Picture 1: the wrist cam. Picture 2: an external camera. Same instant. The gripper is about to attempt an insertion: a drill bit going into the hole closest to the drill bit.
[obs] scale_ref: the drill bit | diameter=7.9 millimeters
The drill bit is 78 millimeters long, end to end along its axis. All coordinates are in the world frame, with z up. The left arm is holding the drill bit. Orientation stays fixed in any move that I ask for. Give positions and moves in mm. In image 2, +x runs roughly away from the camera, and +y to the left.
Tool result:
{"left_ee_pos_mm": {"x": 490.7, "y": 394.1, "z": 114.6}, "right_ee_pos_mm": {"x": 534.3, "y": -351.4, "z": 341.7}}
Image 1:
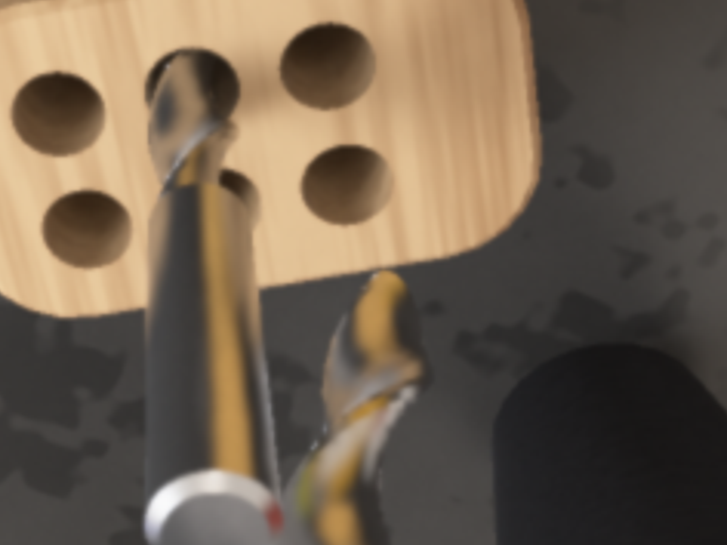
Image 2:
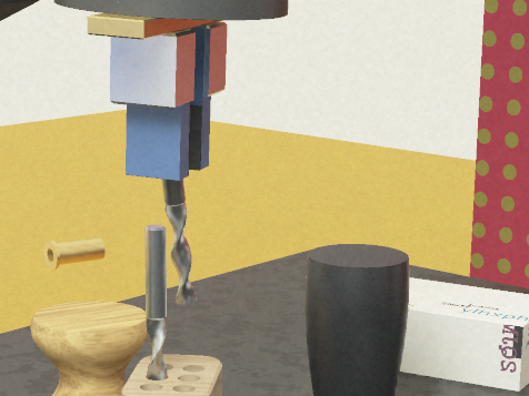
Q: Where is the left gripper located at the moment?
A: {"x": 490.7, "y": 394.1, "z": 114.6}
